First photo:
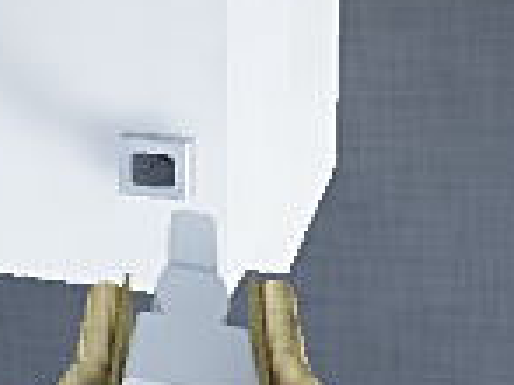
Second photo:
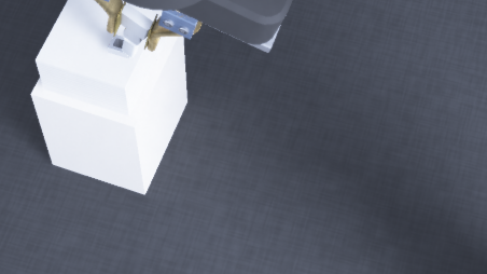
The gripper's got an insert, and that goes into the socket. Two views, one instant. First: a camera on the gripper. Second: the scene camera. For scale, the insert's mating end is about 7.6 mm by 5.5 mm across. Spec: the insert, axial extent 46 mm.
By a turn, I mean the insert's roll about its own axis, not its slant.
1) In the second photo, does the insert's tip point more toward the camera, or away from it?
away
